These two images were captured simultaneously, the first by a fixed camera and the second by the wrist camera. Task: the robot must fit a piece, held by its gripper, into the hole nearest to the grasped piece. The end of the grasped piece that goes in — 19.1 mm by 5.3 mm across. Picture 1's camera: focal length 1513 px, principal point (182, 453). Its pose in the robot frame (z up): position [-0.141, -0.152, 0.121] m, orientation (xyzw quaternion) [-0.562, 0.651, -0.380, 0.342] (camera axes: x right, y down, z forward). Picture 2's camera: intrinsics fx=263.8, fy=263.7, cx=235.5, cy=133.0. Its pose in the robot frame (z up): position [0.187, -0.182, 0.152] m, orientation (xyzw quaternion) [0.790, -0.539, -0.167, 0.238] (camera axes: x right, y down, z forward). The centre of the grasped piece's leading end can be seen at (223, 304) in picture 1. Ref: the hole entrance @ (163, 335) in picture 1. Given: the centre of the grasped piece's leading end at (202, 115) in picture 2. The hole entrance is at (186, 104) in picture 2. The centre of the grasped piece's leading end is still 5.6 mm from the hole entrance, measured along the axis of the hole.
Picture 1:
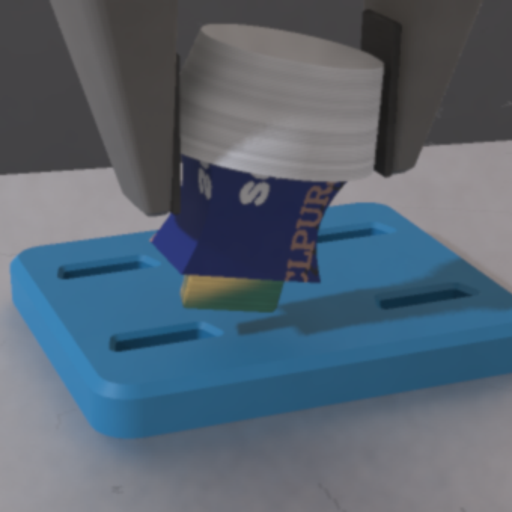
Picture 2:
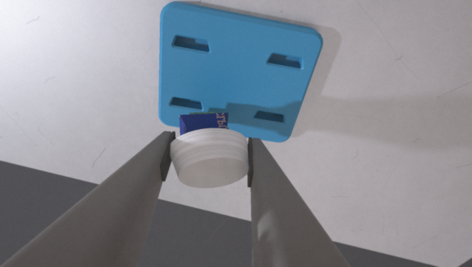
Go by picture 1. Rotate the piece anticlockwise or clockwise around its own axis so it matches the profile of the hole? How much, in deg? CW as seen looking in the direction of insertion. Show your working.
Across its tip, its midline runs from (179, 302) to (266, 306)
Matched to the hole, that would run from (178, 300) to (268, 308)
So it's rolled about 5° anticlockwise
Answer: 5° clockwise

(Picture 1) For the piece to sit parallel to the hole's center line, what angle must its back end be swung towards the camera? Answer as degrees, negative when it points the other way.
1

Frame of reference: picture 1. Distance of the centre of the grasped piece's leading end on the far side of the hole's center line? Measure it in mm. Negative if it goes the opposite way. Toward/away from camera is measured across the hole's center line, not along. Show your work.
Picture 1: tip at (223, 304), hole at (163, 335)
Picture 2: tip at (202, 115), hole at (186, 104)
Let g be the gap along the axis, d the offset away from picture 1's camera, and s the offset to the right in picture 1
s ≈ 11.0 mm
In picture 1 it looks 5.2 mm out along the axis: 0.91 g + 0.41 d - 0.01 s = 5.2
In picture 2 it looks 3.3 mm out along the axis: 0.49 g - 0.87 d + 0.1 s = 3.3
Solving: g = 5.6 mm, d = 0.6 mm
Answer: 0.6
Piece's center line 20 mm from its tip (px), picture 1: (252, 199)
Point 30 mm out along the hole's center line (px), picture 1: (158, 174)
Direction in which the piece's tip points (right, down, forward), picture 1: [-0.23, 0.86, 0.45]
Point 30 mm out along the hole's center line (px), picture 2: (177, 131)
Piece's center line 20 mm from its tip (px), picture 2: (206, 136)
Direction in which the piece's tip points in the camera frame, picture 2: [-0.22, -0.63, 0.74]
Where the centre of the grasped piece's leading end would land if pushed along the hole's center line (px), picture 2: (203, 111)
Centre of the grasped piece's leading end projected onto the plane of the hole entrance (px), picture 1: (224, 333)

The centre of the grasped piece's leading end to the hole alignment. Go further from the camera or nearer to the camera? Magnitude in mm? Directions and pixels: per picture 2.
1.4 mm nearer
